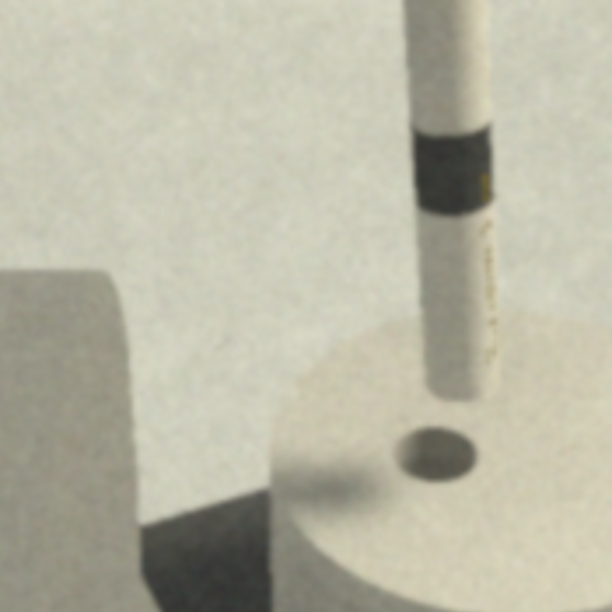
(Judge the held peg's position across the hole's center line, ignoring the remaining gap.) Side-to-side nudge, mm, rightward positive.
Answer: -2.3 mm

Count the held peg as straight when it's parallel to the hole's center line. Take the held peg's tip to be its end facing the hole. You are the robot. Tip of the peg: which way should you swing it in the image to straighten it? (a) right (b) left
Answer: b

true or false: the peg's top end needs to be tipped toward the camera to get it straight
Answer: true

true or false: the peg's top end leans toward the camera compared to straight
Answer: false

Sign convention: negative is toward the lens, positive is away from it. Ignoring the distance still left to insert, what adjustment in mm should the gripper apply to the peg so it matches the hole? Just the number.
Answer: 3.3

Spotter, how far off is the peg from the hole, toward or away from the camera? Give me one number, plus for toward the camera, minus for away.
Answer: +3.3 mm
